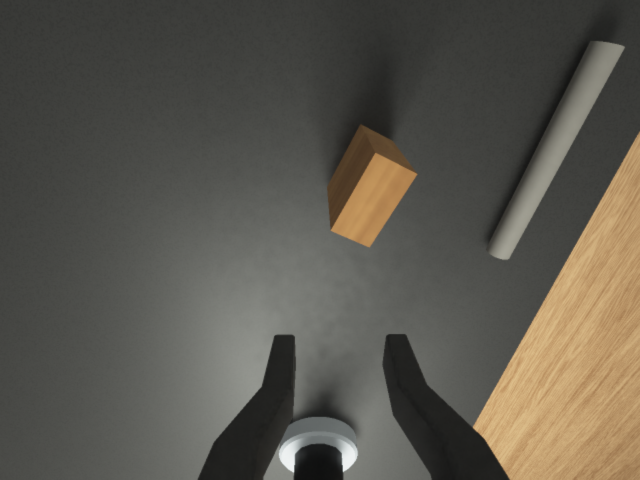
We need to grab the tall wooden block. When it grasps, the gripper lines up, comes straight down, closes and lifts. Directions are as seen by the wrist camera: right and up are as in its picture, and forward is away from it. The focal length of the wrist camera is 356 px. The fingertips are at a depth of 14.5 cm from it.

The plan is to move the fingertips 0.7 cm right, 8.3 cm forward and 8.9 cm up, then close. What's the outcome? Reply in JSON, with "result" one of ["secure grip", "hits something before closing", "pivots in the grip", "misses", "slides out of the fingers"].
{"result": "hits something before closing"}

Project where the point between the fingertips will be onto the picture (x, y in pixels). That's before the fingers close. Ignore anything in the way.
[343, 171]

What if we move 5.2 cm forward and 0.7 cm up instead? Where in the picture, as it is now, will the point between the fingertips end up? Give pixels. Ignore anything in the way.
[334, 308]

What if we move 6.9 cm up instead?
[339, 181]

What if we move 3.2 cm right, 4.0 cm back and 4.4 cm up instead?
[456, 245]

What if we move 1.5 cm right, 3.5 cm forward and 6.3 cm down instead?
[365, 453]

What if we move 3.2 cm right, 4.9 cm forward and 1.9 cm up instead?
[393, 287]

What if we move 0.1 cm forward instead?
[339, 350]

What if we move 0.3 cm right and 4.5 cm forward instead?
[340, 325]

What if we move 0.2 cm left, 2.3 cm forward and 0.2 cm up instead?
[332, 330]
